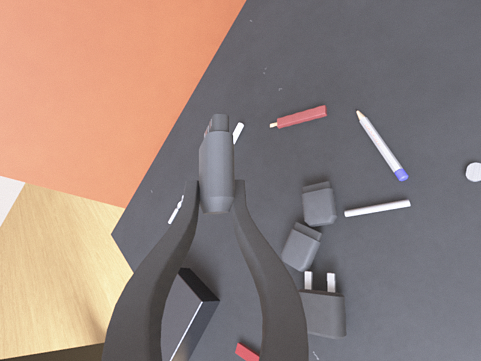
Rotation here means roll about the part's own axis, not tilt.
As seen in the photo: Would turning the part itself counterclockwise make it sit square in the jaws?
Yes
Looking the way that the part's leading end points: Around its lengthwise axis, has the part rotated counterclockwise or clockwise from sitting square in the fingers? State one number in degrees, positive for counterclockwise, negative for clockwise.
-15
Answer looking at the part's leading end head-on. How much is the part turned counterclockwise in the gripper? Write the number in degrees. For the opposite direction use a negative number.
15
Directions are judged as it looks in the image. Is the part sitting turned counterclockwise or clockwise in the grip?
Clockwise
